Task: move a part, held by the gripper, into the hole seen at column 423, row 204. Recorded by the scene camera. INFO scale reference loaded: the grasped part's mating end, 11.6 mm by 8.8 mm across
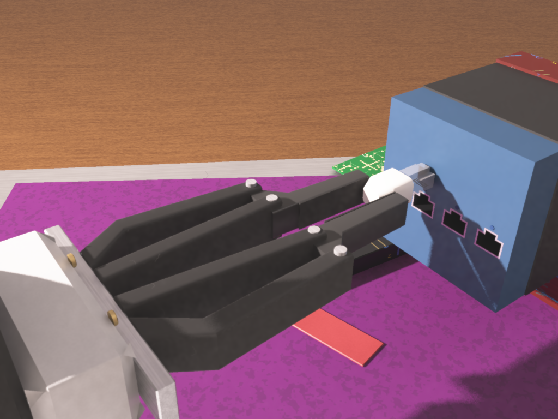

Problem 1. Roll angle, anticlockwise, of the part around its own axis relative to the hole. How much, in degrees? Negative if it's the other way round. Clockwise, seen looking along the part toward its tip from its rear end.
0
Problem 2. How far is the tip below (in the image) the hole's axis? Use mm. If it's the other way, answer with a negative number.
-12
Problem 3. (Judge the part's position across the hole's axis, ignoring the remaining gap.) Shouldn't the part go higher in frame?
No
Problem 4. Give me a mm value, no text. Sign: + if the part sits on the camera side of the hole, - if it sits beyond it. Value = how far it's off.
11
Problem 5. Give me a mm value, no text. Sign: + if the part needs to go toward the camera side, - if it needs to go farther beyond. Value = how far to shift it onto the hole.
-11
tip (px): x=424, y=175
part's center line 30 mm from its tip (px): x=376, y=195
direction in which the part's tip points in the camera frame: [0.81, -0.32, 0.50]
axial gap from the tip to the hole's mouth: 1 mm
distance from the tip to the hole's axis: 16 mm
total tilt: 0°
